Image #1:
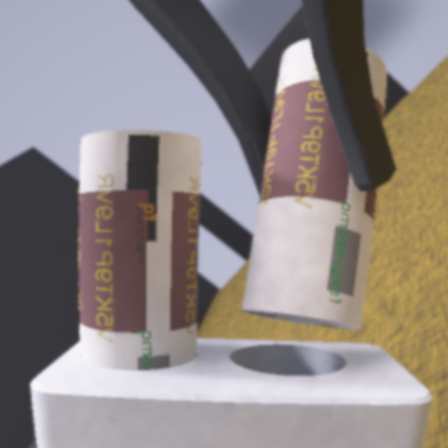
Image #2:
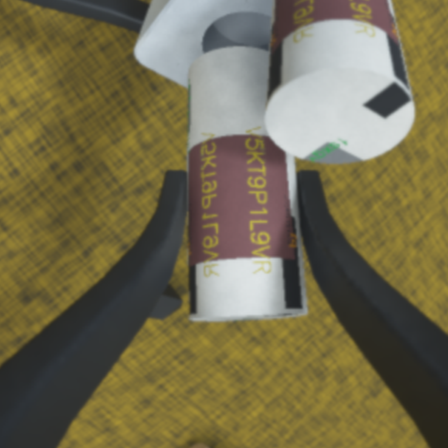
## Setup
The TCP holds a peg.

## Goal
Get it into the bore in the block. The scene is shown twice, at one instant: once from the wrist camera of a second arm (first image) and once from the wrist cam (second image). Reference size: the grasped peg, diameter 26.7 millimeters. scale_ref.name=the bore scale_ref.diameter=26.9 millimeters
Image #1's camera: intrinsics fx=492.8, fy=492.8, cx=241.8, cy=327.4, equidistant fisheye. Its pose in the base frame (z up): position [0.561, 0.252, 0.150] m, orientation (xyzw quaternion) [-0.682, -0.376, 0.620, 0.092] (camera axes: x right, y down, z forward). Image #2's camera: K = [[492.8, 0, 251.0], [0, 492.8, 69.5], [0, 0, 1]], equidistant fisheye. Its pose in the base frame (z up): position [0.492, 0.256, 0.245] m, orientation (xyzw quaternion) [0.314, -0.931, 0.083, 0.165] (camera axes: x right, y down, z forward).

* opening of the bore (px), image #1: (288, 358)
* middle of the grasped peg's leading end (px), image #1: (301, 320)
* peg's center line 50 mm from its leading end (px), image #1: (328, 116)
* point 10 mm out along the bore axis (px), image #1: (290, 315)
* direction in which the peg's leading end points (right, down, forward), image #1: [-0.16, 0.99, -0.03]
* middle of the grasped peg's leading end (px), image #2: (236, 73)
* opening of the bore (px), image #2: (248, 48)
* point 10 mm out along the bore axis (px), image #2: (245, 73)
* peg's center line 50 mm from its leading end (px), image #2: (245, 258)
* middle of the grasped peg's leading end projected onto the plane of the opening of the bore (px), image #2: (239, 50)
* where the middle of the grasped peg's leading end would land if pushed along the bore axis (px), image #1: (298, 360)

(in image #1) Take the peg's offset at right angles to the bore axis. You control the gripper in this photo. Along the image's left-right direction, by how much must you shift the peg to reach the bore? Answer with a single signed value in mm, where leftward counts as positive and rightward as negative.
+2.4 mm

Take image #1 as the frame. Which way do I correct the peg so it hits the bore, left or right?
left

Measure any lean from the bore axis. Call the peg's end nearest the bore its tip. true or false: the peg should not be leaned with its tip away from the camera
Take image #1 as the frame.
false

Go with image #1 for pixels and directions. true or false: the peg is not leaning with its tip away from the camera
true

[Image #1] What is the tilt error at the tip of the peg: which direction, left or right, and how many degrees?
Left, 5°

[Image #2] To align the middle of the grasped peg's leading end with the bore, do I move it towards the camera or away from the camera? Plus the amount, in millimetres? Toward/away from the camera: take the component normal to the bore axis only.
towards, 1.2 mm

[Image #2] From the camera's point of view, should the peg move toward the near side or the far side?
Toward the near side.
